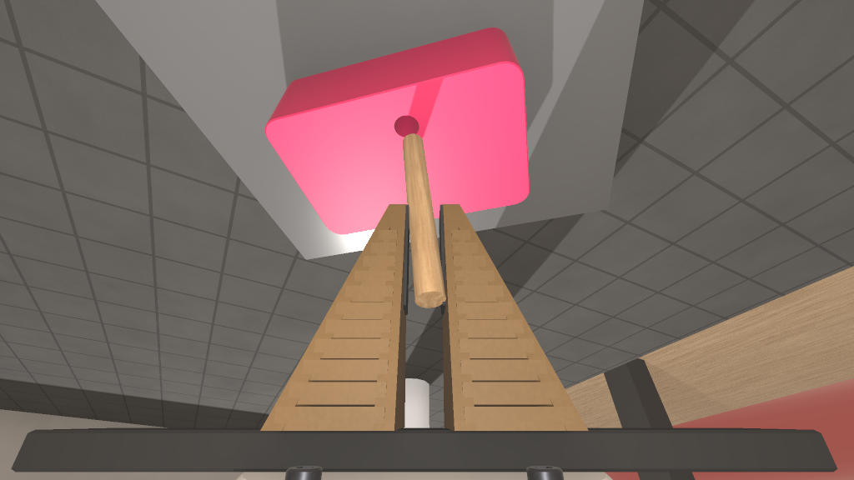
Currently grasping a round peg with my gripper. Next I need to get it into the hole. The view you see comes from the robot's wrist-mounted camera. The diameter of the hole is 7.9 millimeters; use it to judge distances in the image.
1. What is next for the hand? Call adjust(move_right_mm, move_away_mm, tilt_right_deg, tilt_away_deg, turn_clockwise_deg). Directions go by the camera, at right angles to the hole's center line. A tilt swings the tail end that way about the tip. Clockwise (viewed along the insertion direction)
adjust(-2.2, -4.2, -5, 0, 0)
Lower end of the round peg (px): (412, 142)
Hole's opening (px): (406, 126)
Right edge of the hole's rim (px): (419, 127)
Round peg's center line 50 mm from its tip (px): (427, 268)
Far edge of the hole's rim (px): (406, 137)
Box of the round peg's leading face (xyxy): [402, 133, 422, 151]
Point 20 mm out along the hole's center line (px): (404, 165)
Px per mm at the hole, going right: 3.2
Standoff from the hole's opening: 2 mm
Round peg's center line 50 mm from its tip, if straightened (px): (407, 268)
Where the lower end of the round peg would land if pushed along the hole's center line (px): (412, 138)
